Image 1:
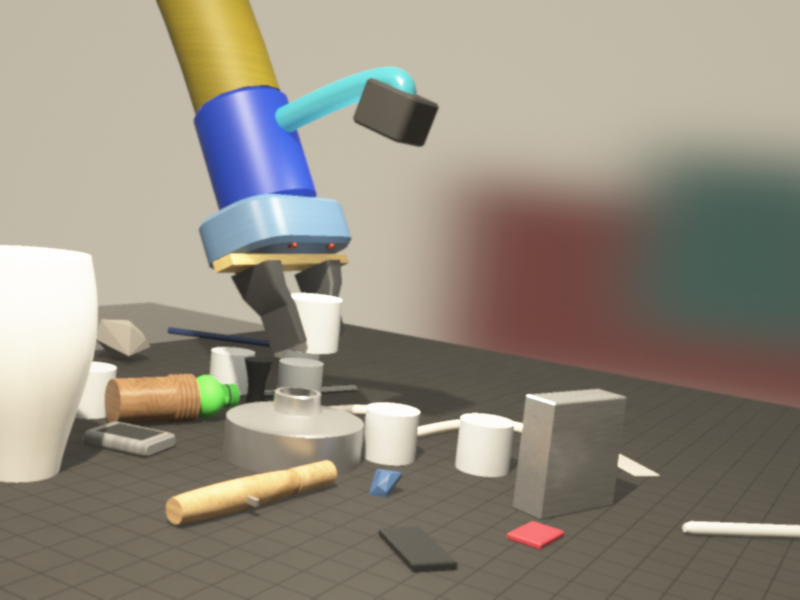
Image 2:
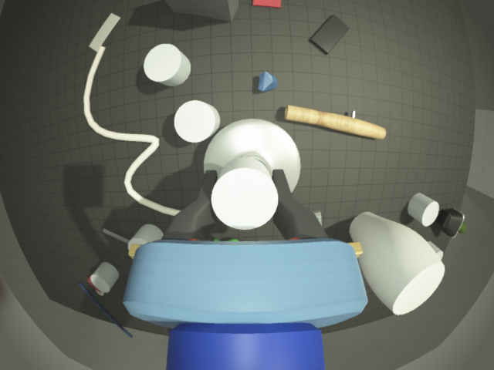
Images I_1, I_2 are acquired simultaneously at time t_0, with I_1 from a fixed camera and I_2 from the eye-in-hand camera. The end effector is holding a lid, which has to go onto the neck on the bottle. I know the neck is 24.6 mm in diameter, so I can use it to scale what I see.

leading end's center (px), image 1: (309, 348)
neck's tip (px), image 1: (298, 392)
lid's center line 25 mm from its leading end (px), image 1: (314, 302)
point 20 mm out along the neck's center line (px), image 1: (301, 355)
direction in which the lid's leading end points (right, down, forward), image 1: [-0.10, 0.99, 0.12]
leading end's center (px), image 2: (244, 182)
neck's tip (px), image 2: (253, 173)
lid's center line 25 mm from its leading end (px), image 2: (244, 198)
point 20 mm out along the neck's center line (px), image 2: (254, 182)
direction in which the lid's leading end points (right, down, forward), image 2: [-0.01, -0.31, 0.95]
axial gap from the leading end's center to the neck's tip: 23.2 mm
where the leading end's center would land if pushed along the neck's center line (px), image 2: (244, 172)
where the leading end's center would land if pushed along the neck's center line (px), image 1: (305, 391)
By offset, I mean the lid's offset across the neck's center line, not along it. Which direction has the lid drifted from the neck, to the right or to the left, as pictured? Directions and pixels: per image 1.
It has drifted to the right.
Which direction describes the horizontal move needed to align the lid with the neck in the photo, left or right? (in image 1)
Left
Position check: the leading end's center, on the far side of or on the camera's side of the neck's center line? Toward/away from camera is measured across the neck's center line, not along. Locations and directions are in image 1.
far side
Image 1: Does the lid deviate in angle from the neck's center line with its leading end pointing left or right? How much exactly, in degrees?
0 degrees
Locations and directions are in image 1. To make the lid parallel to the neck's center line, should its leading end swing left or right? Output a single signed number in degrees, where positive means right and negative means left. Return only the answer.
0
